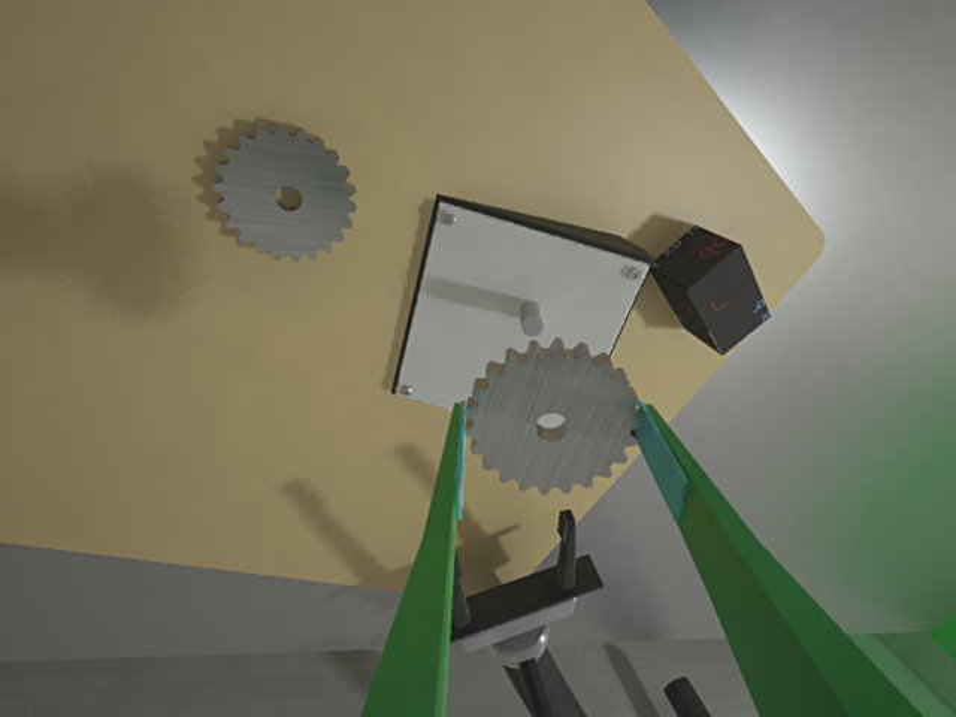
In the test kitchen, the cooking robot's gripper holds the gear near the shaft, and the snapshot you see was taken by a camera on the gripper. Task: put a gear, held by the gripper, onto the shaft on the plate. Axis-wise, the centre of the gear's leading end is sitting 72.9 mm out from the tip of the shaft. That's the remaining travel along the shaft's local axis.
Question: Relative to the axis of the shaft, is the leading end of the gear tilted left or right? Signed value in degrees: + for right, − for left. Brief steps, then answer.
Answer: Leading end at (550, 414)
10 mm back along its center line: (552, 432)
If it were straight, that would be at (552, 432)
The difference has a component of 0.3 px left
At about 3.29 px/mm, that's 0.3 / 3.29 = 0.1 mm
Its tail end leans asin(0.1 / 10) = 1° that way, so its leading end points right
=> 1

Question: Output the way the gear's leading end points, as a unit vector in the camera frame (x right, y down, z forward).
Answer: [0.07, -0.44, 0.89]

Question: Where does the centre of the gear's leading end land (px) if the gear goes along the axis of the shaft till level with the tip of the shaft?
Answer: (537, 327)

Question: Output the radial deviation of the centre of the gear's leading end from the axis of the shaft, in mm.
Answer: 2.5 mm
